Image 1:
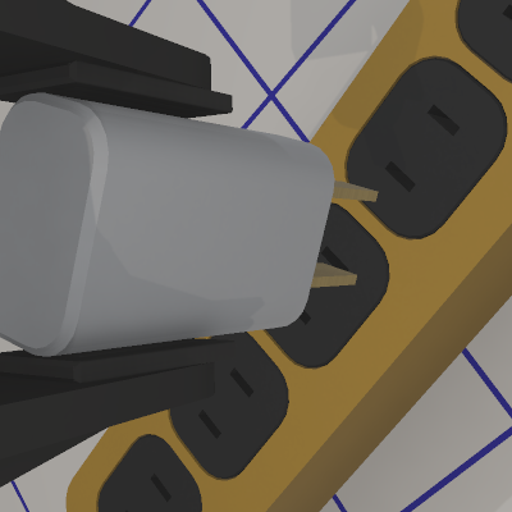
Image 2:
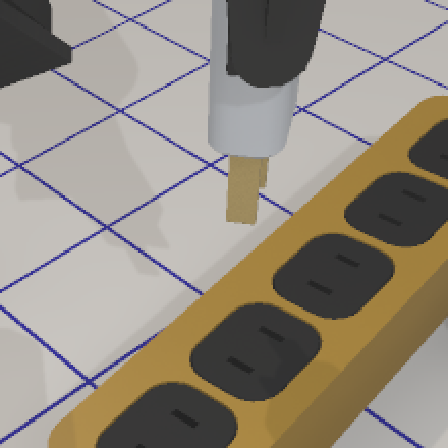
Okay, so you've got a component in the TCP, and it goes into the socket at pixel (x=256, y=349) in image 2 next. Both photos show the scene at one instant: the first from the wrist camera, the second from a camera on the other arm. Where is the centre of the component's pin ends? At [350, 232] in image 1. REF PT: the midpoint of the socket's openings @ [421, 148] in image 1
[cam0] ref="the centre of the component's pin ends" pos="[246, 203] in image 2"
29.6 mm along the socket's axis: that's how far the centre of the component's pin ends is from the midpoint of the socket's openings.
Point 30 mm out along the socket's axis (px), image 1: [332, 130]
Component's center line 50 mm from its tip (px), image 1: [103, 226]
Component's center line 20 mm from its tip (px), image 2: [252, 119]
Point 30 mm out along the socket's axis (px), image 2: [266, 247]
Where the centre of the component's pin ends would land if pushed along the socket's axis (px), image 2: [238, 304]
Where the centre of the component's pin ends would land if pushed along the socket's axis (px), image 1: [435, 235]
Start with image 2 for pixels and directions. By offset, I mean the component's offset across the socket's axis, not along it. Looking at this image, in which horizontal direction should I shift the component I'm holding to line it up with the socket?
To the right.
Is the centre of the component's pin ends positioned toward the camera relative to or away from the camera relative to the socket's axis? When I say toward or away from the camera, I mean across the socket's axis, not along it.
Away
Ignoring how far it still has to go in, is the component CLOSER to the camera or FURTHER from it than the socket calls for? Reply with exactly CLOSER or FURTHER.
FURTHER
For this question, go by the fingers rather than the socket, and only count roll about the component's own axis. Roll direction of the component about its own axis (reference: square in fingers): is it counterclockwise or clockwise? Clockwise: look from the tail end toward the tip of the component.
Clockwise
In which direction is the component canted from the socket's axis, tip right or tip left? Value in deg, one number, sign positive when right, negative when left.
0
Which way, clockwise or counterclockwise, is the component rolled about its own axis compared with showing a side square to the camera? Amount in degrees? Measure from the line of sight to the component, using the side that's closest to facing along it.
Clockwise, 7°
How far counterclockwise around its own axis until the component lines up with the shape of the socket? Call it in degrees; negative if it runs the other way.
-26
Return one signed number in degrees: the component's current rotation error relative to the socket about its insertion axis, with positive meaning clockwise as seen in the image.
-26
